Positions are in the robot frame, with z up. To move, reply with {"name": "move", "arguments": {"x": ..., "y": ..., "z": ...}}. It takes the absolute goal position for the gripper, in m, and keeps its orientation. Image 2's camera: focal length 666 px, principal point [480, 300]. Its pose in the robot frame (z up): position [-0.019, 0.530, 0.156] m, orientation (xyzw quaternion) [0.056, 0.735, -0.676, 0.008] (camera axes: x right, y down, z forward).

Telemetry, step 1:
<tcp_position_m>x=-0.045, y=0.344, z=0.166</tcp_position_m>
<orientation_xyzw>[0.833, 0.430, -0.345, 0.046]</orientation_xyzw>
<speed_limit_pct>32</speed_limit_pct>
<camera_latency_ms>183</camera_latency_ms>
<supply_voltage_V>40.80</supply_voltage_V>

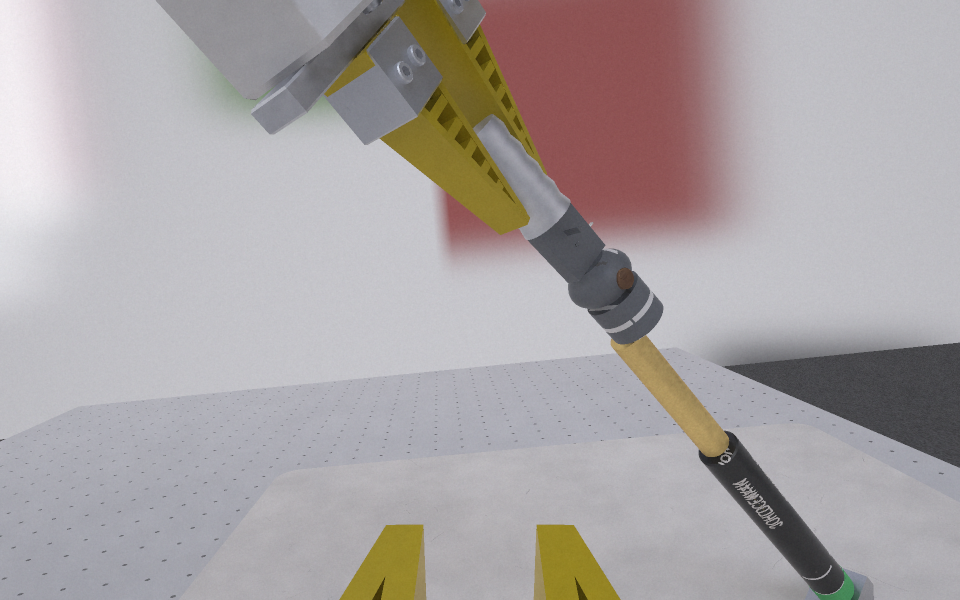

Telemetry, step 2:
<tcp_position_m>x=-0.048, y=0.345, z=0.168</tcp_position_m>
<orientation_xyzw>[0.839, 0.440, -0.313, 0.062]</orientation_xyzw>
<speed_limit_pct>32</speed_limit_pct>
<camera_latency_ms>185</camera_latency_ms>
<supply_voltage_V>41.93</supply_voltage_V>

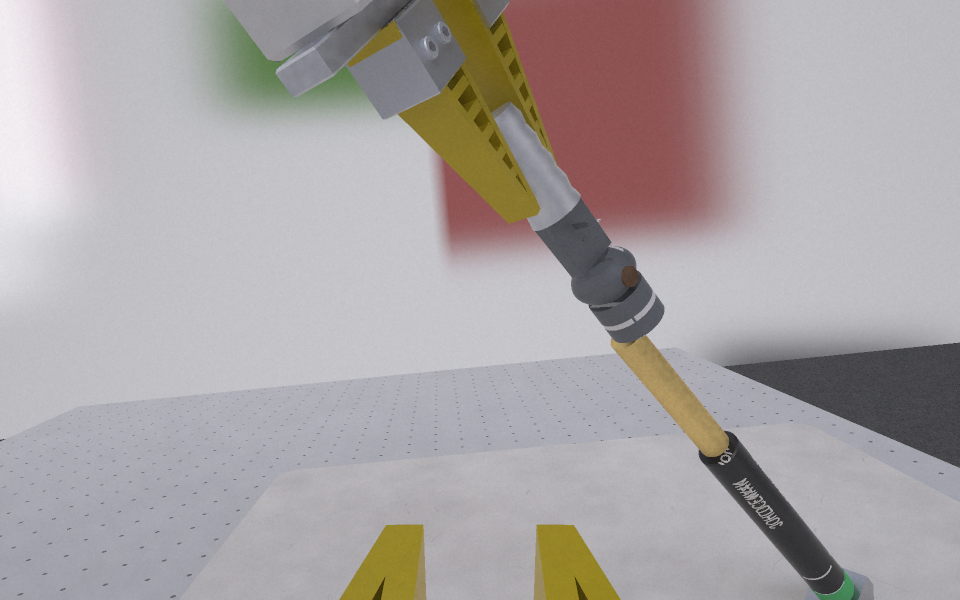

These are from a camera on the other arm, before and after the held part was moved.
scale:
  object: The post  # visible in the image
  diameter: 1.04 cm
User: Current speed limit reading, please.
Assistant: 32%
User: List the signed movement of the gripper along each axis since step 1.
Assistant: x=-0.003, y=0.001, z=0.002
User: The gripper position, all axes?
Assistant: x=-0.048, y=0.345, z=0.168
